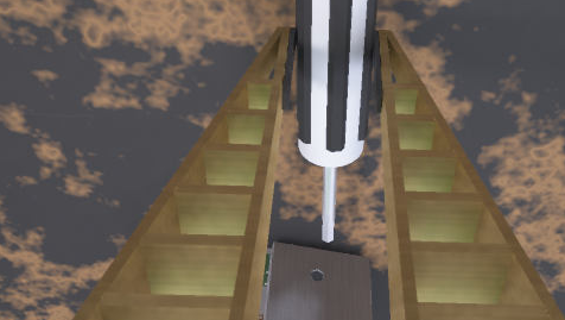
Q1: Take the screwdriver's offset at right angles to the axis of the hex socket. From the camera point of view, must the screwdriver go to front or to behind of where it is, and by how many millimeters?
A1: To front, 2 mm
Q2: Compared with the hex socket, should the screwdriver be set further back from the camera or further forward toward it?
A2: Further forward
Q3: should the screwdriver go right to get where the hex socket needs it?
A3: yes
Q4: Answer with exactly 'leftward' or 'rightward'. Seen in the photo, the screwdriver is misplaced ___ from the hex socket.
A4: leftward
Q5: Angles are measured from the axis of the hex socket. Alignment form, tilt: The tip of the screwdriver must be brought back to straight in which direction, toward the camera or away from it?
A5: The tip must be brought back 5° toward the camera.
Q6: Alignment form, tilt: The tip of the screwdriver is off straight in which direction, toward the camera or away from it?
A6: The tip is off straight by 5° away from the camera.
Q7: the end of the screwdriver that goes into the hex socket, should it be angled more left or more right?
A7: left
